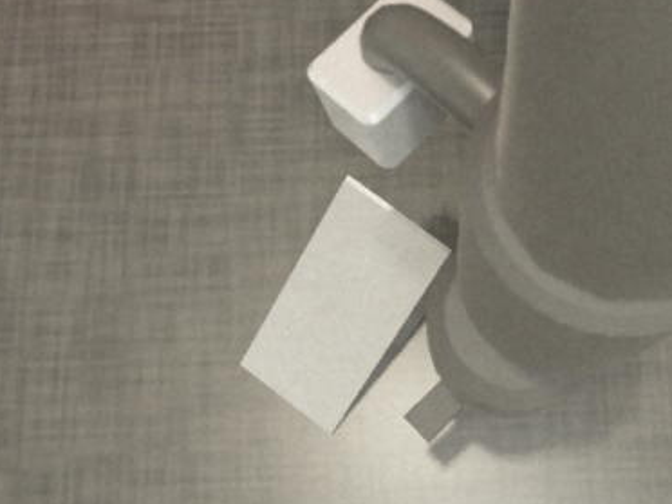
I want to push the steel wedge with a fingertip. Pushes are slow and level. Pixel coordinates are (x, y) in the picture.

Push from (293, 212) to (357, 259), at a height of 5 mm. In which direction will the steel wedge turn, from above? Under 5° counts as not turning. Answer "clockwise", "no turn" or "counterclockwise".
clockwise
